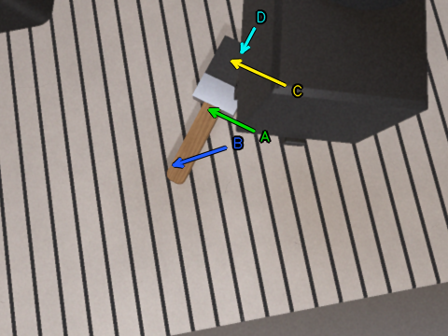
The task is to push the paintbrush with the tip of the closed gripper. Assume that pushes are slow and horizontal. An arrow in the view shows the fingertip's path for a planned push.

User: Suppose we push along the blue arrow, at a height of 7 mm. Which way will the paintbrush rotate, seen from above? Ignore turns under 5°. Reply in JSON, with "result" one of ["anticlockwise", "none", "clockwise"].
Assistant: {"result": "clockwise"}
